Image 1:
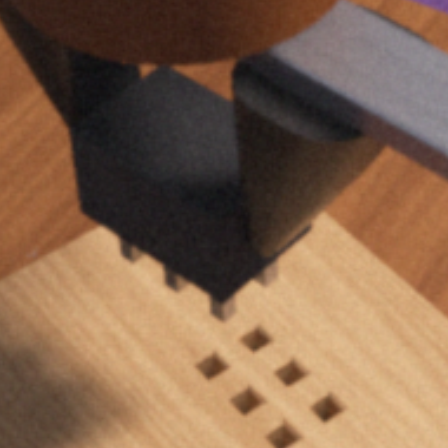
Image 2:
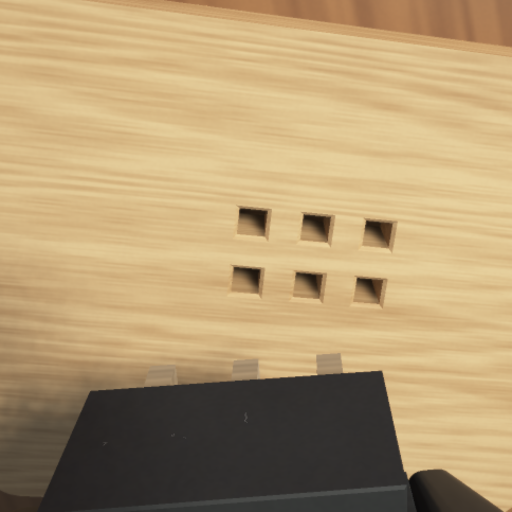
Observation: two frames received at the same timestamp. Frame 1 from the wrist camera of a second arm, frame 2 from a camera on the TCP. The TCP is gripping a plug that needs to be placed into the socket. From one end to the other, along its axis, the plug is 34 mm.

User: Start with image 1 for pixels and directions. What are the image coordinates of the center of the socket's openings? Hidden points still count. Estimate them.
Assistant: (267, 385)
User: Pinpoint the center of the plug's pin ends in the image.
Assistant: (198, 266)
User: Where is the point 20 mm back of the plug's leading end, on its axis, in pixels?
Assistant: (193, 193)
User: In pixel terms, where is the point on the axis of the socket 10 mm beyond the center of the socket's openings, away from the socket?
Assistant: (267, 355)
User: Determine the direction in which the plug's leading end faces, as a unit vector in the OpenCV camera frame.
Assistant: [0.00, 0.69, 0.72]
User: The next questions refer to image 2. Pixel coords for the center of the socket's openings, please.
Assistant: (311, 259)
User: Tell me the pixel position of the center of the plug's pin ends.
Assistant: (250, 405)
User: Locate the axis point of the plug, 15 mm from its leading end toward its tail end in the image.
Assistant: (244, 473)
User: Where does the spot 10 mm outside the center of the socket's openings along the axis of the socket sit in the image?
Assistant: (314, 281)
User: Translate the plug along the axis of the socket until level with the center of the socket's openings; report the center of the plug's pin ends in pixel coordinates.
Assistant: (254, 298)
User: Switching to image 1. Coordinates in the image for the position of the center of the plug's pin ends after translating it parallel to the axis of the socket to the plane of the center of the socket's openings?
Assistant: (203, 378)
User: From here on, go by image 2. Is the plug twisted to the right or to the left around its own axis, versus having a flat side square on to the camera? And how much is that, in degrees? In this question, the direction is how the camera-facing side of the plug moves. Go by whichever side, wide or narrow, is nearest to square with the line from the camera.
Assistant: 8 degrees left
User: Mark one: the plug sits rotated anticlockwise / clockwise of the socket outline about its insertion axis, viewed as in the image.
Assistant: anticlockwise
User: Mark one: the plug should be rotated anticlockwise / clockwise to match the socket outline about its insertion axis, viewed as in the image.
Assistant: clockwise
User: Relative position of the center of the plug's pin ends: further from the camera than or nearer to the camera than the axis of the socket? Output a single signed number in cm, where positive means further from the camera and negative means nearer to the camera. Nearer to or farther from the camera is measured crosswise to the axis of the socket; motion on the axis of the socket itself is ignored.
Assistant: 0.78
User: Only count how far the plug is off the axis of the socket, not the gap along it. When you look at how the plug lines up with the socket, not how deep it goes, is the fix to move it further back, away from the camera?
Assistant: No
